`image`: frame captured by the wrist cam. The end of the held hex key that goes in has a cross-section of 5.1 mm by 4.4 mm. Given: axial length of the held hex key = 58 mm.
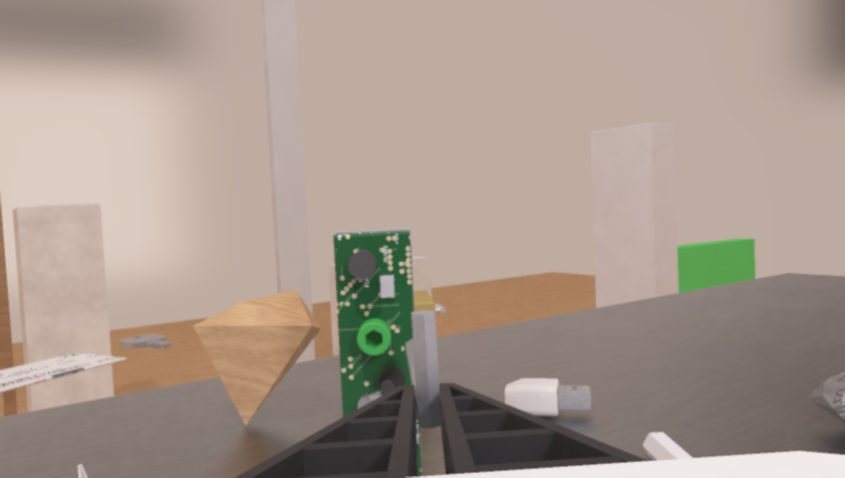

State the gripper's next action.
Shift the held hex key 11 mm left and 1 mm up in the image. Then slide it straight in.
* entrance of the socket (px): (373, 339)
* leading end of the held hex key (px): (413, 347)
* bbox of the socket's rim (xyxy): [365, 330, 382, 348]
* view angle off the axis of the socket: 11.5 degrees
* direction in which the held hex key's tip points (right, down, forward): [-0.07, -0.06, 1.00]
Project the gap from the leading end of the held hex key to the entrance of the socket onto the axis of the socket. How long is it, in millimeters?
Can't tell exactly when looking along the axis: about 0 to 17 mm. A side view would settle it.
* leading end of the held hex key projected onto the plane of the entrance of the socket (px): (412, 342)
